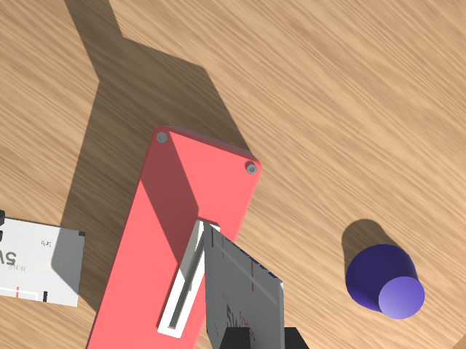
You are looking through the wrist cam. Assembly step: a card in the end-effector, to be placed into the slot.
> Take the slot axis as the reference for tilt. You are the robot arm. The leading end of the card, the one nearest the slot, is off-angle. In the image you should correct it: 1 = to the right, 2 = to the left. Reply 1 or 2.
1
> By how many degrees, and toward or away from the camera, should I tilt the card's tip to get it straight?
13 degrees, toward the camera.
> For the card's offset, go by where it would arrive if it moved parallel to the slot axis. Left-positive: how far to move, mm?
8 mm
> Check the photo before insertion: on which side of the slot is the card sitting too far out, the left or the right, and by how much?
The right, 8 mm
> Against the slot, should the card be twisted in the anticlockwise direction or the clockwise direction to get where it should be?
clockwise
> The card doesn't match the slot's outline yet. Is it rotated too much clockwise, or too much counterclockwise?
It's rotated too much counterclockwise.
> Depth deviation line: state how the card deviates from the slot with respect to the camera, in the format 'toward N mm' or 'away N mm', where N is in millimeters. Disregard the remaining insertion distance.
toward 9 mm
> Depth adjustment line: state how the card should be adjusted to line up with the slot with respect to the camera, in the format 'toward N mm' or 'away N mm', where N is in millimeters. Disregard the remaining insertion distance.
away 9 mm
